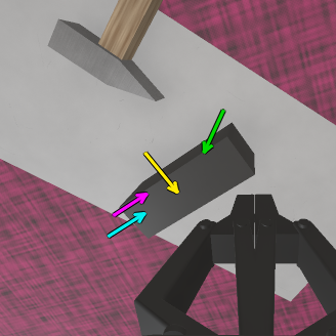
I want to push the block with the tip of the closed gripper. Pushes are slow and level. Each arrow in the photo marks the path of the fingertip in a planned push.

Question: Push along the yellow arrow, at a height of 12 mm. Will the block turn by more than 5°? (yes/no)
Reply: yes

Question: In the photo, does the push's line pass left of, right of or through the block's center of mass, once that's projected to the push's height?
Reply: Left of it

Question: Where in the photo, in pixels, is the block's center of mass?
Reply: [191, 178]
